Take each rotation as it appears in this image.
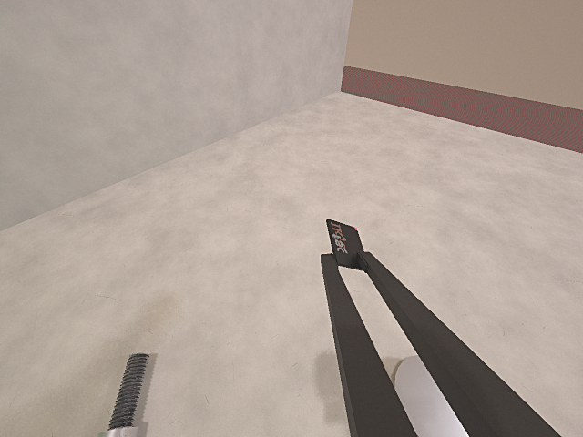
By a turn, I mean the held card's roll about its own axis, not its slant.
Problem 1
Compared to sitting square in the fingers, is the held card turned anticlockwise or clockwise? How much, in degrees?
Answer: 29° clockwise
